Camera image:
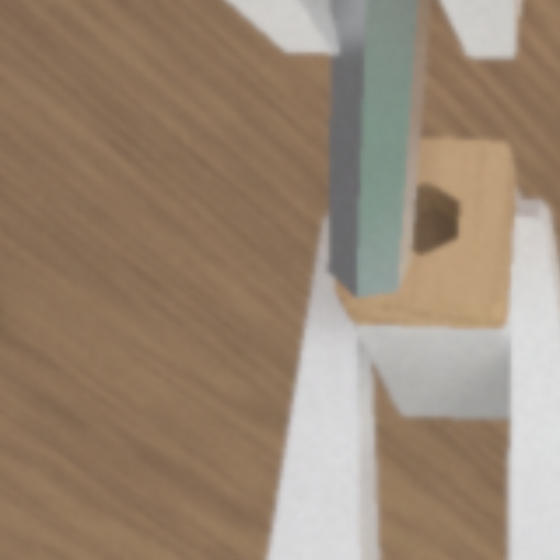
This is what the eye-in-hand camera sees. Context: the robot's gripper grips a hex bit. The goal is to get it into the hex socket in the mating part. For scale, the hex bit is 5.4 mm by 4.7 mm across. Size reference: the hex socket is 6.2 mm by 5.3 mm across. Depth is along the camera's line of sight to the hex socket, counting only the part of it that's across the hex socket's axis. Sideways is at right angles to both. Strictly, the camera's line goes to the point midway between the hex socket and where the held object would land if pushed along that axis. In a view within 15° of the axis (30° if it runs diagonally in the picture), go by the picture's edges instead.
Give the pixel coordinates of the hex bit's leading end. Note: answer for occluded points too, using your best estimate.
(369, 268)

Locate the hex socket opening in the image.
(424, 218)

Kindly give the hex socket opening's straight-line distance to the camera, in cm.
14.9 cm

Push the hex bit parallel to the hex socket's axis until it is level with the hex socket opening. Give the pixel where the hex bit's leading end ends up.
(403, 342)

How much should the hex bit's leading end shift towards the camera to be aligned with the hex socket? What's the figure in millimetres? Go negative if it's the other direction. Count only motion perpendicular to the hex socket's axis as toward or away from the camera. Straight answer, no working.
-8.9

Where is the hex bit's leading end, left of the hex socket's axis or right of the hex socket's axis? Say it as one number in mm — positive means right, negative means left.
-4.8

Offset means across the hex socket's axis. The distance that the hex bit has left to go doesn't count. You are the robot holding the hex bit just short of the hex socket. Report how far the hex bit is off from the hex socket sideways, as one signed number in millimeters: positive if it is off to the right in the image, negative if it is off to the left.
-4.8 mm

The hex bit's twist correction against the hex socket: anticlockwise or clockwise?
The twist correction is anticlockwise.

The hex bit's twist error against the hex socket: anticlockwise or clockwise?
The twist error is clockwise.

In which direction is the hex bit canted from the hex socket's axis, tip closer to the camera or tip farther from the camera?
closer

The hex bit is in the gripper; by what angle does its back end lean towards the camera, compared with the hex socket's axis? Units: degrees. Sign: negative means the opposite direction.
-12

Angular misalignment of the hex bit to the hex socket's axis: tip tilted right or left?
left

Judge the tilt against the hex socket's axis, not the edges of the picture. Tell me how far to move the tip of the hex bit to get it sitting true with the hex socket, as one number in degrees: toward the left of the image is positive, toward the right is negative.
-13°
